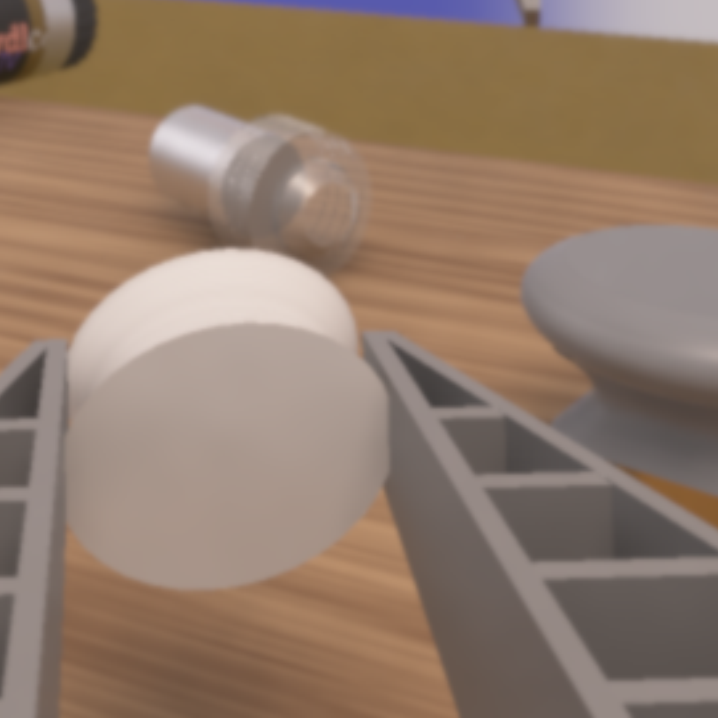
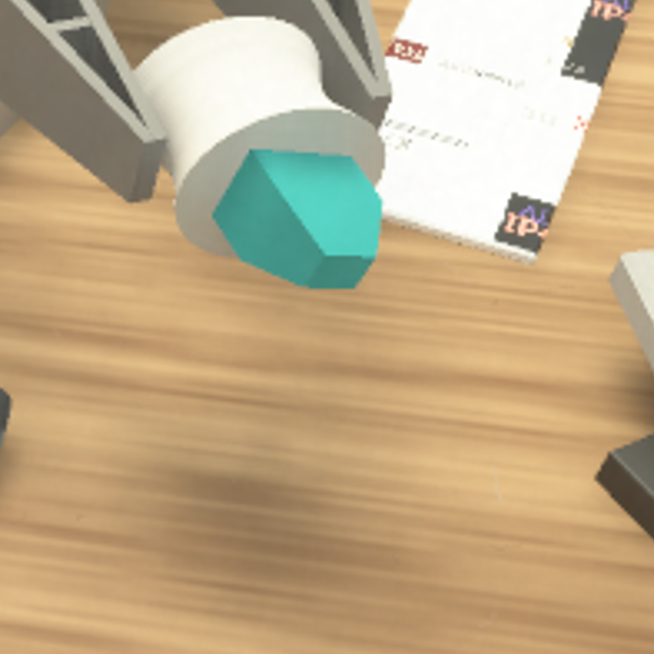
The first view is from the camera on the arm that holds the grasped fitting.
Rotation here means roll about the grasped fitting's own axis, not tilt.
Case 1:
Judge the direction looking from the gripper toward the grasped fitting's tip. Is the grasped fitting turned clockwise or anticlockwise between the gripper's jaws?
Anticlockwise

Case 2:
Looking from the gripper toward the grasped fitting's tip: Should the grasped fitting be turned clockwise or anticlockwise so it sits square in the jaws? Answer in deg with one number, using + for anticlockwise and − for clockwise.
-16
